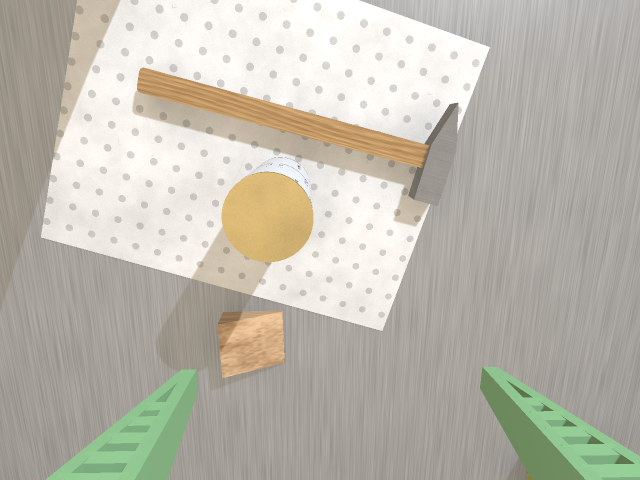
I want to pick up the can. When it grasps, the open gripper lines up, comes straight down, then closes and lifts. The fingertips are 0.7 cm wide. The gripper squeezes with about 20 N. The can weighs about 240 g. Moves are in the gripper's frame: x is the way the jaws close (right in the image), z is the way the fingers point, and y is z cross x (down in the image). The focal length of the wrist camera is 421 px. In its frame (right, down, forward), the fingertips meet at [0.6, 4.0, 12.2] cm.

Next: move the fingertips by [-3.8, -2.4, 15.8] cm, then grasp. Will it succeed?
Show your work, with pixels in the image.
Open fingertips: [196, 203] and [327, 203]
Their height above the table: 10.9 cm
Way in: clear.
The fingers overlap it by 2.5 cm from their tips.
Width at the pads: 5.4 cm
Once gripped, the pads press on it head-on.
Weight: about 240 g
Center of mass: [275, 199], 0.4 cm horizontally from the middle of where it's gripped
The pads can hold that.
Answer: Yes.

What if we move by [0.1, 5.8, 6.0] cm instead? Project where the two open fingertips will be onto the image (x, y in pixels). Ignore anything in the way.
[240, 415] and [417, 413]
